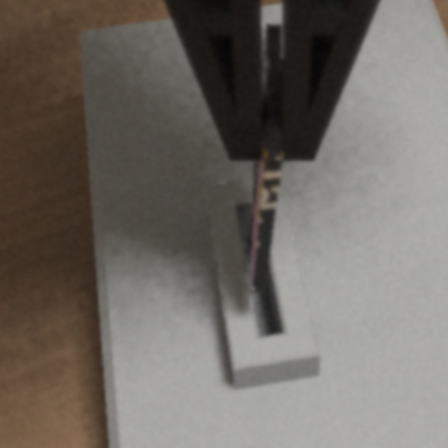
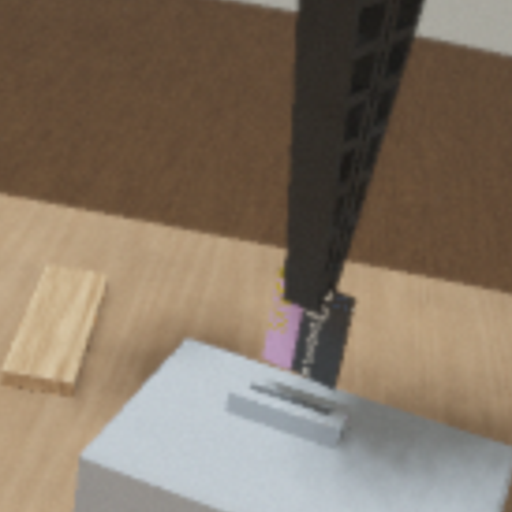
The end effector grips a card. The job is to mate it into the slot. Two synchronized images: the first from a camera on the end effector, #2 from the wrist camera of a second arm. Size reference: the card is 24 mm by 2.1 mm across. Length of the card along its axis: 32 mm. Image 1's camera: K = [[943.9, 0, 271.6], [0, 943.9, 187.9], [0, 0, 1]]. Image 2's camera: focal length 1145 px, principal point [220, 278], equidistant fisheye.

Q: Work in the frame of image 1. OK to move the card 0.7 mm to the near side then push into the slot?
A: Not yet. Swing the card's top 5° left, pivoting on its lower end. Twist it 10° counterclockwise, as seen from its top. Then make that move, and push it straight in.
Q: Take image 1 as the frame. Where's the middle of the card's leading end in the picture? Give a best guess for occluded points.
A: [259, 227]
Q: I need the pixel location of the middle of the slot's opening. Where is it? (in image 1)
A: [258, 264]
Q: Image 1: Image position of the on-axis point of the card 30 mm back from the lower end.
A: [272, 97]
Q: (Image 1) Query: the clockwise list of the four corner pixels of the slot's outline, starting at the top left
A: [234, 202], [257, 199], [283, 331], [259, 335]
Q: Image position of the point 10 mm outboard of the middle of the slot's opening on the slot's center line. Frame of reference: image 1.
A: [256, 230]
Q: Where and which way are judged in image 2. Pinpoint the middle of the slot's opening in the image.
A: [291, 398]
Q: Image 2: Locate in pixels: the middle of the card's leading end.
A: [299, 372]
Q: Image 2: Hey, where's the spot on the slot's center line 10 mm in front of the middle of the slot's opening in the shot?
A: [297, 371]
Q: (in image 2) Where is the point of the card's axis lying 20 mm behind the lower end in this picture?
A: [310, 318]
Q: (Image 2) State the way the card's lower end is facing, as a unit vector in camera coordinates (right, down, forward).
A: [-0.12, 0.83, 0.54]
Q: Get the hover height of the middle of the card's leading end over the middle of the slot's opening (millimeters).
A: 10.0 mm
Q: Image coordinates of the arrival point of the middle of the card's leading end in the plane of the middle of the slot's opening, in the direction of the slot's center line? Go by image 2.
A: [293, 400]
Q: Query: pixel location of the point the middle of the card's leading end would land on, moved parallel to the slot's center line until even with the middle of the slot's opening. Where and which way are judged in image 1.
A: [261, 260]
